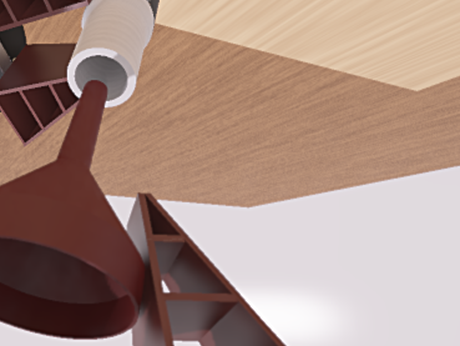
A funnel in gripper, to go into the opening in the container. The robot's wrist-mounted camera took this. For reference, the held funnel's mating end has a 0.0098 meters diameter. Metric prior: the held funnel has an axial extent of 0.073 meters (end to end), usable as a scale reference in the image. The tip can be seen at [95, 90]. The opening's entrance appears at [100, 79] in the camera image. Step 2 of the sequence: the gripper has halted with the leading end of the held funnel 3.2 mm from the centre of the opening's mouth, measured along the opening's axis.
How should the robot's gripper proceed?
It's lined up and straight, so push it straight in.
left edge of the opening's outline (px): [74, 71]
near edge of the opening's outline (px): [107, 56]
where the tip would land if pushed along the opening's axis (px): [97, 84]
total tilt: 0 degrees
